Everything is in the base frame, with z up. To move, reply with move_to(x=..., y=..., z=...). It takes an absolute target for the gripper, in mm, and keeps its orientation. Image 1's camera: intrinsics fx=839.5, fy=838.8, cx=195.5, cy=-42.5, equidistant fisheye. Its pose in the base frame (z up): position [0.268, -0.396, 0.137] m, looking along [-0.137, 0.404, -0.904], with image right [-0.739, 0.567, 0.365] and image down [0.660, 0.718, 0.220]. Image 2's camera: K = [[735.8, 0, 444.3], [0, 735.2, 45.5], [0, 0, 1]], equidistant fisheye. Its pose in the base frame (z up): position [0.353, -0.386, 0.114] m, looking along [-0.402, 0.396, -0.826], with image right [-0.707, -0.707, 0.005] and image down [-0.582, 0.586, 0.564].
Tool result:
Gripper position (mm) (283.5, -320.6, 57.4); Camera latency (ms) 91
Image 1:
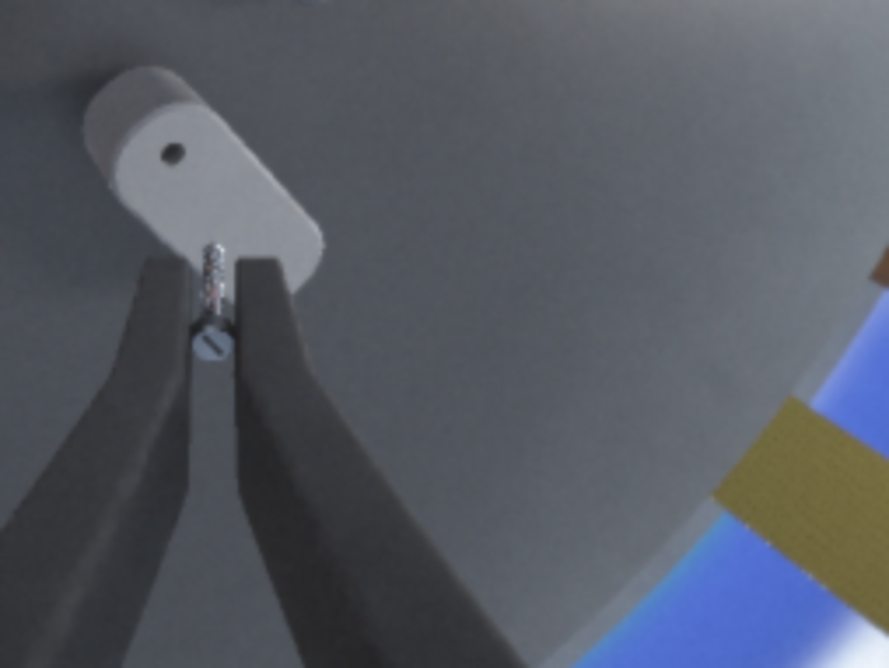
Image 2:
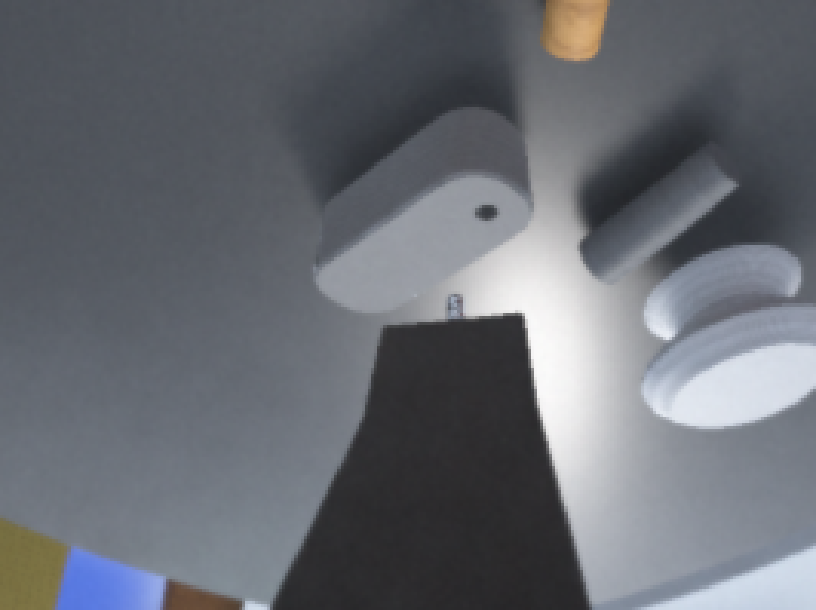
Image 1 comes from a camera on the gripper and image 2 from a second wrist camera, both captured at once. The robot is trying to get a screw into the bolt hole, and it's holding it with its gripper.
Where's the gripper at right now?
(283.5, -320.6, 57.4)

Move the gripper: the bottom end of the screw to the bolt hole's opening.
move_to(x=278.5, y=-324.5, z=36.3)

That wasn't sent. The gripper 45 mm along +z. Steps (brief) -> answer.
Now at (283.5, -320.6, 57.4)
Move by (0.0, 0.0, 45.0)
x: 283.5 + 0.0 = 283.5
y: -320.6 + 0.0 = -320.6
z: 57.4 + 45.0 = 102.4
Final answer: move_to(x=283.5, y=-320.6, z=102.4)
